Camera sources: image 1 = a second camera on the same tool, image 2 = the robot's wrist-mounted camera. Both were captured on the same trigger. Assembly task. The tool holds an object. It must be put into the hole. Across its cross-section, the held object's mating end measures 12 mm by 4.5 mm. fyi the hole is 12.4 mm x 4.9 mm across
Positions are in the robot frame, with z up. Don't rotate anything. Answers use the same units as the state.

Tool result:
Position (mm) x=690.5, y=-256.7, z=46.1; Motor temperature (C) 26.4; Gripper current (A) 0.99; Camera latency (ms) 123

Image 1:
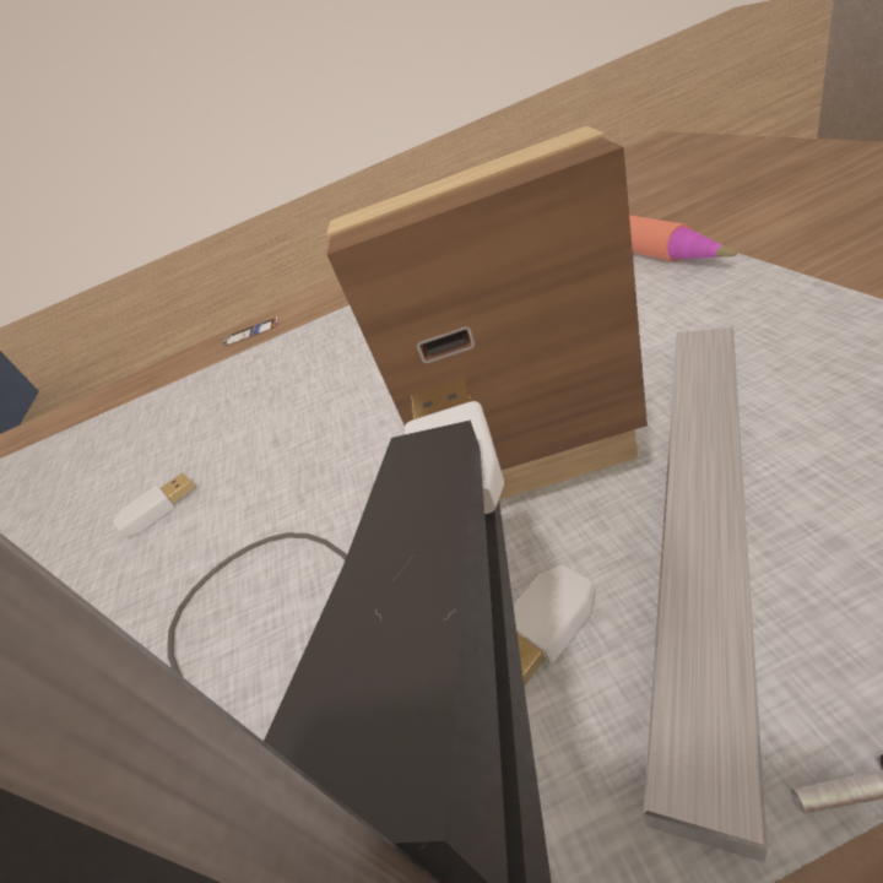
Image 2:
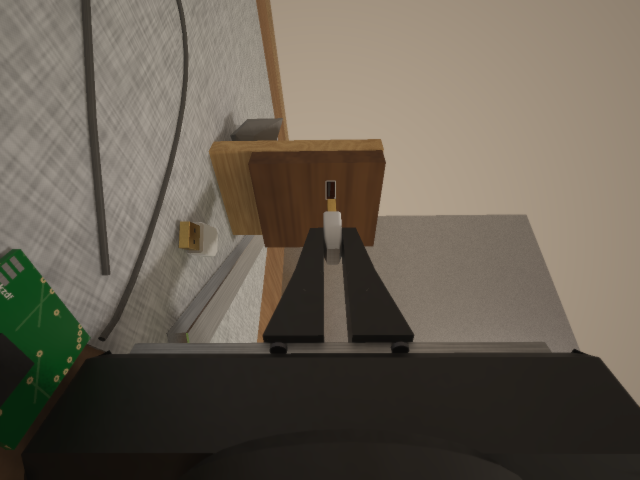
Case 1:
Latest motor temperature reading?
26.4 C
